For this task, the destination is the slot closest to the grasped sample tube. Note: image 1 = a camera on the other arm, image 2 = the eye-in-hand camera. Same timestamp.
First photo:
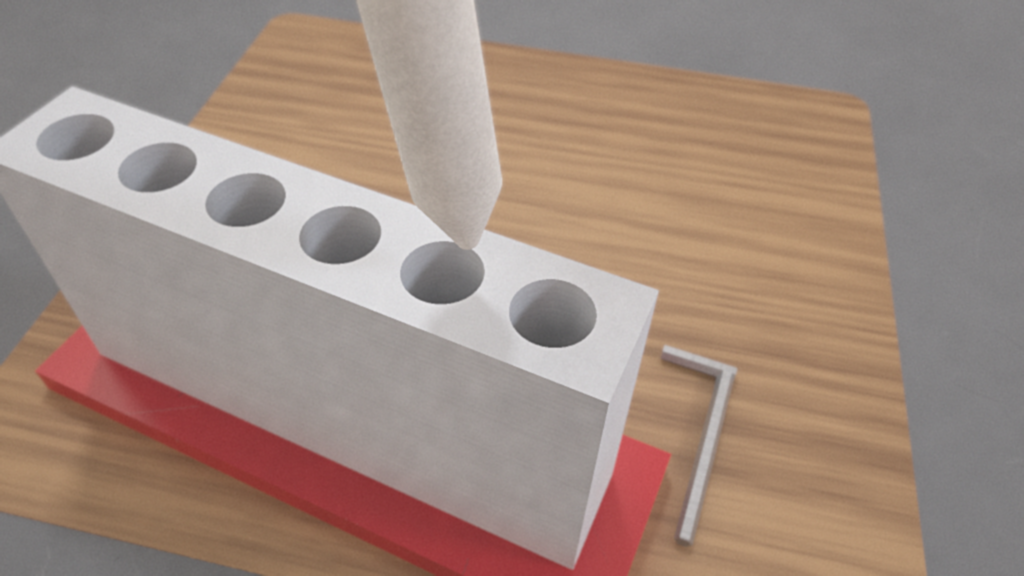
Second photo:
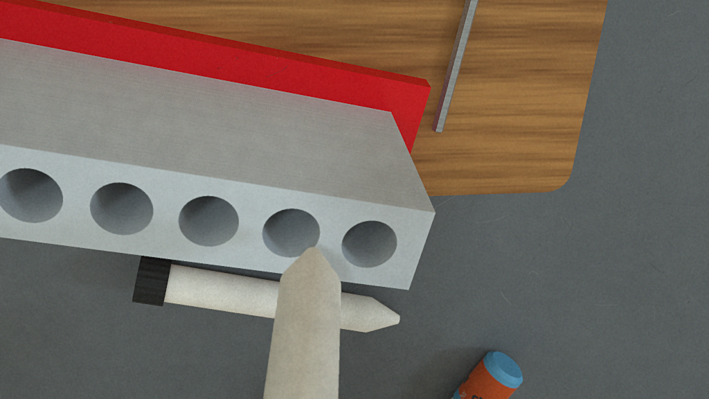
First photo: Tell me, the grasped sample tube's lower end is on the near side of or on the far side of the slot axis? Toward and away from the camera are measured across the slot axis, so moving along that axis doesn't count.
near side

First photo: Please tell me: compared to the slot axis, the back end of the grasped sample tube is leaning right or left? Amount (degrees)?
left, 8°

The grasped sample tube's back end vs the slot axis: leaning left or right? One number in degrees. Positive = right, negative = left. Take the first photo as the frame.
-8
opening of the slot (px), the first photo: [442, 271]
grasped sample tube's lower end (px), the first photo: [468, 241]
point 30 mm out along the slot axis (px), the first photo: [435, 147]
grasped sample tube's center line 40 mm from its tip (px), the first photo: [426, 49]
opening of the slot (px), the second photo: [291, 233]
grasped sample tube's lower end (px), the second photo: [313, 252]
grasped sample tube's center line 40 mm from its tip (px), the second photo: [303, 362]
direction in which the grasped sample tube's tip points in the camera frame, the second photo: [0.00, -0.53, 0.85]
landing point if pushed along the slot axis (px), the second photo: [310, 233]
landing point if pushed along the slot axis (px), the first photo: [469, 277]

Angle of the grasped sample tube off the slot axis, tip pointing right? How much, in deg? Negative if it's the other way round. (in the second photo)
+7

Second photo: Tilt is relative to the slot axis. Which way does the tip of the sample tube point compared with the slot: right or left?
Right

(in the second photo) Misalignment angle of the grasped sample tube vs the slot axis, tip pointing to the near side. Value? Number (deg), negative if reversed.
+2

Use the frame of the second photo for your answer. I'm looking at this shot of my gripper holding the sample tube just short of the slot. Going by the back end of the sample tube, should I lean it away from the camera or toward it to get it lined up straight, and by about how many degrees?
Toward the camera, 2°

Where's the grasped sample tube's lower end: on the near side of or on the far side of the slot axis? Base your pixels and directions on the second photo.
far side

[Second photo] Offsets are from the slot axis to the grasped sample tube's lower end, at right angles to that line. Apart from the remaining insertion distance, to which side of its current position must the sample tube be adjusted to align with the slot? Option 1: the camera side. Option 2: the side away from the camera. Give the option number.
1
